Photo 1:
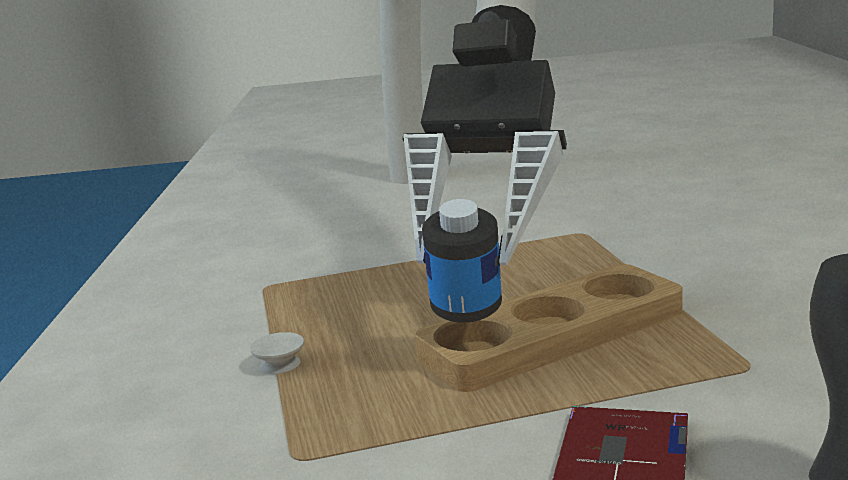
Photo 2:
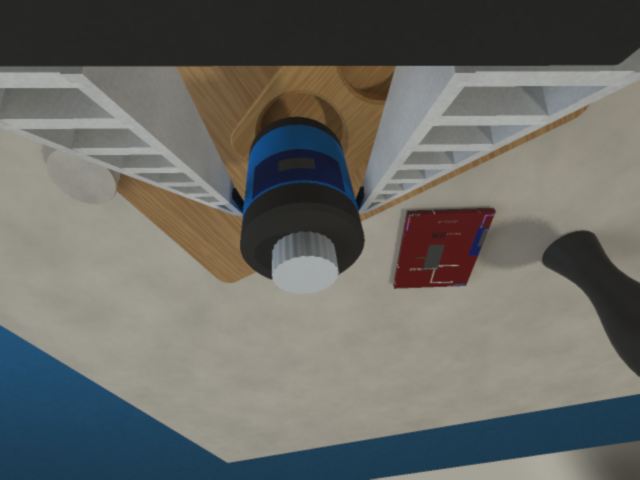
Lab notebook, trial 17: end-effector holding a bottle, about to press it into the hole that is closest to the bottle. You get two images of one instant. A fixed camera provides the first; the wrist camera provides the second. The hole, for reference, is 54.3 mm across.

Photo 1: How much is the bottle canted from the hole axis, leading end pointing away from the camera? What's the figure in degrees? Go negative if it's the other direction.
12
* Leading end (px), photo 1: [466, 302]
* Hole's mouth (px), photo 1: [472, 333]
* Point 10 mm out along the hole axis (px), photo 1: [471, 321]
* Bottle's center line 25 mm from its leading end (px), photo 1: [463, 274]
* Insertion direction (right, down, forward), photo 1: [0.10, 0.93, 0.34]
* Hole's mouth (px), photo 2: [302, 141]
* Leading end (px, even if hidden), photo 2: [296, 159]
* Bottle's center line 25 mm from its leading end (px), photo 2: [299, 188]
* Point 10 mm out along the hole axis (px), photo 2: [301, 147]
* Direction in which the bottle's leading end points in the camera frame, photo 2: [-0.10, -0.75, 0.65]
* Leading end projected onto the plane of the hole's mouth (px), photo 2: [298, 143]
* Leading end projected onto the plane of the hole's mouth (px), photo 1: [468, 334]

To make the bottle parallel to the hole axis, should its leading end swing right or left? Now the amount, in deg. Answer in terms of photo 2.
5 degrees right

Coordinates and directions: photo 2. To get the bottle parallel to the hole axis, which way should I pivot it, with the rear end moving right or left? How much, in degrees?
5 degrees left

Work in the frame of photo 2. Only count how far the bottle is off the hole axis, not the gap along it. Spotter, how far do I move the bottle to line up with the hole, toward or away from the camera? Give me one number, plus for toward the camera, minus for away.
+1.8 mm

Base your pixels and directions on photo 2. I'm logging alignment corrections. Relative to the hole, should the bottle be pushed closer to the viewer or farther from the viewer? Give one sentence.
It should be pushed closer to the viewer.
